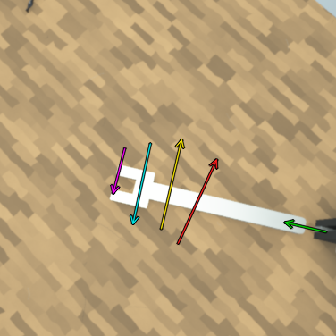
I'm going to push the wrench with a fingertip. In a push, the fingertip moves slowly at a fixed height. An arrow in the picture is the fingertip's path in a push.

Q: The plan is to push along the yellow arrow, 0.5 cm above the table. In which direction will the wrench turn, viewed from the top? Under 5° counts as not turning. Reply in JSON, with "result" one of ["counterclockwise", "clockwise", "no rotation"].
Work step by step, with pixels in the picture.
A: The push goes from [161, 228] to [181, 140].
In the picture, it goes mostly up.
The center of mass is at [199, 202].
The push's line passes left of the center of mass.
Pushing up, left of the center of mass, turns it clockwise.
Answer: {"result": "clockwise"}
